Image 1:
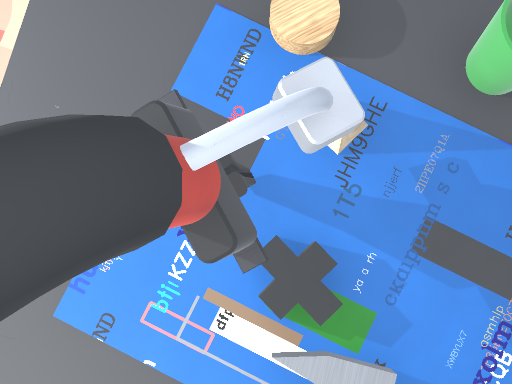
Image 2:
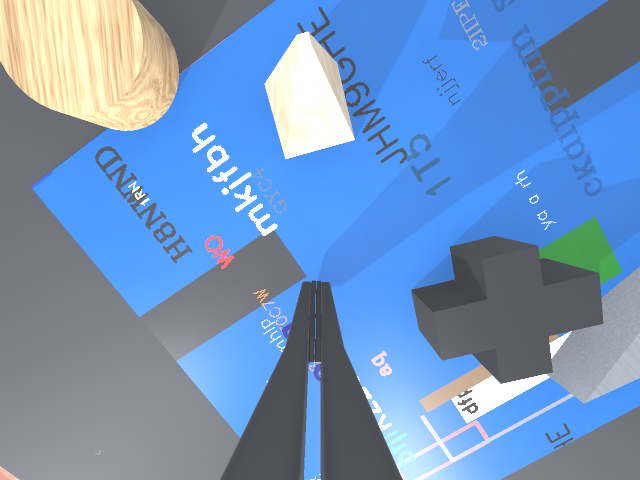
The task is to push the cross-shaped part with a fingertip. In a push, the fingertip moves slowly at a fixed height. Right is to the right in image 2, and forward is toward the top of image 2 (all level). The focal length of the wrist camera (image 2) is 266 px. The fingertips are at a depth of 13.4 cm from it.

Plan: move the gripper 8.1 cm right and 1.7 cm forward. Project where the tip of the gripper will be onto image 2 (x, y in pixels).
(480, 258)

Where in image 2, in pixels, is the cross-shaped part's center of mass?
(497, 305)

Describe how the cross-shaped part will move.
It slides, and turns clockwise by about 20° (seen from above).
